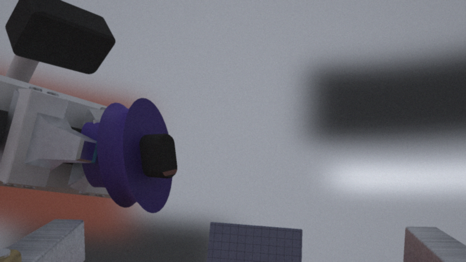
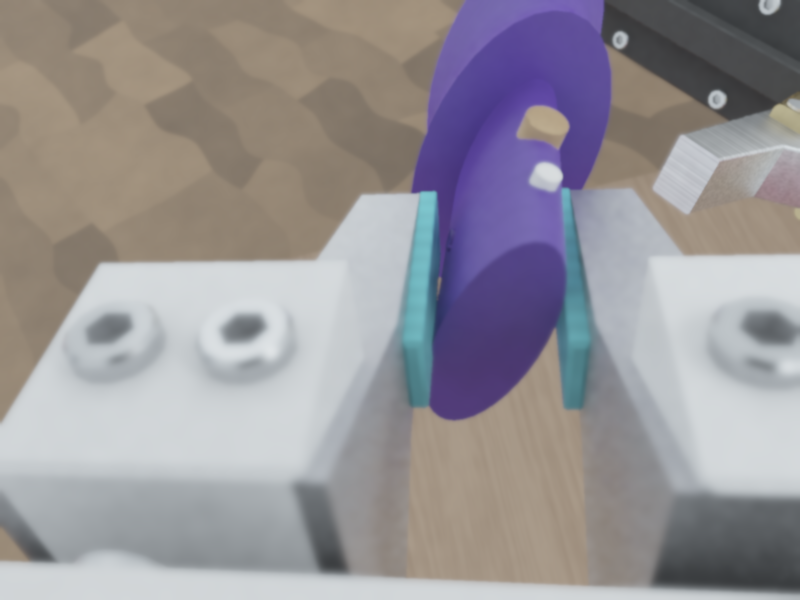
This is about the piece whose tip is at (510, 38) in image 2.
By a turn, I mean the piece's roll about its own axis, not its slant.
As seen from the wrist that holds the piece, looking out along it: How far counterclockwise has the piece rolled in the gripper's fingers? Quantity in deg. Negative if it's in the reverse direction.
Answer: -19

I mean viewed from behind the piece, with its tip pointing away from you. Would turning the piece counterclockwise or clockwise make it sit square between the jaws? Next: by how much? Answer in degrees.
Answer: Counterclockwise, 19°

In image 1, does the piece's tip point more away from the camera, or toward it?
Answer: Toward

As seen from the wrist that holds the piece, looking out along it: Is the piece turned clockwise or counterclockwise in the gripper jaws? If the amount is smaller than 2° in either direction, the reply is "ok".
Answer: Clockwise
